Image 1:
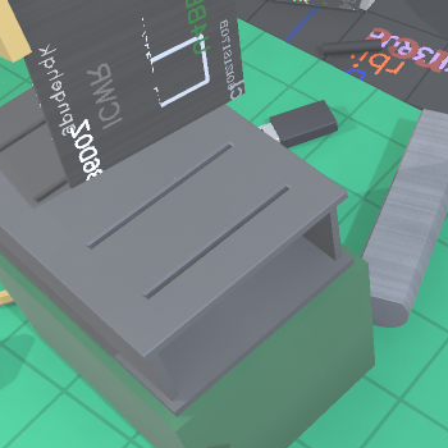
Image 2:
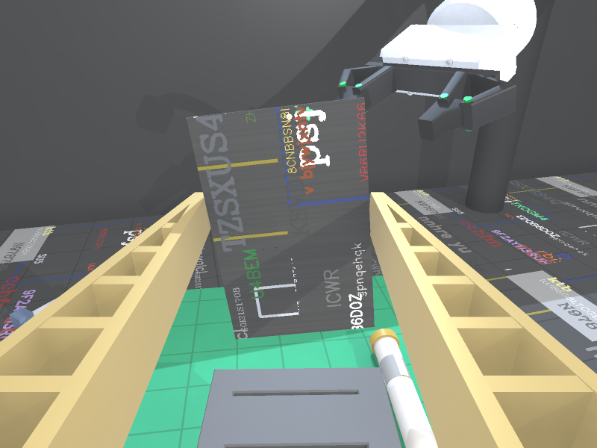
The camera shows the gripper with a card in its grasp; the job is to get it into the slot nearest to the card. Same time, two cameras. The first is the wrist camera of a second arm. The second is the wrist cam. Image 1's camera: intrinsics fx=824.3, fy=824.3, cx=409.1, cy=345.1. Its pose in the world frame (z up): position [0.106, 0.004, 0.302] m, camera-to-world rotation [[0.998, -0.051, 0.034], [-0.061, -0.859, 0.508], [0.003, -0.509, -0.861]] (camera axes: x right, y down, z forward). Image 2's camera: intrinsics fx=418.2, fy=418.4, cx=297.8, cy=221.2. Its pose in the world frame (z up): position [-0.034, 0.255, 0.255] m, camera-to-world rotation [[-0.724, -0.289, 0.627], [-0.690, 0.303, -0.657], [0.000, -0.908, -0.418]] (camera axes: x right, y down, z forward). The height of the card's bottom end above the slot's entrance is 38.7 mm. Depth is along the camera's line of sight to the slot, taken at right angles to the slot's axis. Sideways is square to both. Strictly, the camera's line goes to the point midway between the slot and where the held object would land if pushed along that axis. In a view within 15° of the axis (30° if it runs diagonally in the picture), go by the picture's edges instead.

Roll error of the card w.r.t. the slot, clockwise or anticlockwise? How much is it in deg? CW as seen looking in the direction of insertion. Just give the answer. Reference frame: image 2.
Clockwise, 1°
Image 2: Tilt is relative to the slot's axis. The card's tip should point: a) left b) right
a
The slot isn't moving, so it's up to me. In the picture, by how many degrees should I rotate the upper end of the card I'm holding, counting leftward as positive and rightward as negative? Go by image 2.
-6°
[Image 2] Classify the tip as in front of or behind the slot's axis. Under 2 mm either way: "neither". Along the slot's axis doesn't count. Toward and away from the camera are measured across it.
In front
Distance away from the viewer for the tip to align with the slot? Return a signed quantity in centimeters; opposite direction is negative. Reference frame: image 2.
0.68
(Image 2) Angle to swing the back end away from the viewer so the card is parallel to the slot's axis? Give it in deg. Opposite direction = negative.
0
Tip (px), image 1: [162, 137]
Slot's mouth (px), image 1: [220, 238]
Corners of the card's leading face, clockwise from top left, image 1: [74, 184], [239, 94], [241, 95], [76, 186]
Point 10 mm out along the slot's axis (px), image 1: [213, 216]
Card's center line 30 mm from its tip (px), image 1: [140, 33]
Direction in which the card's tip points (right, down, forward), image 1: [-0.08, 0.58, 0.81]
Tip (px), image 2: [304, 332]
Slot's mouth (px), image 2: [295, 392]
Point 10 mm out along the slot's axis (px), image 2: [295, 375]
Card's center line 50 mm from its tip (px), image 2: [289, 215]
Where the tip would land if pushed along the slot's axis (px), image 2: [303, 405]
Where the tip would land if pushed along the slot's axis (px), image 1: [195, 232]
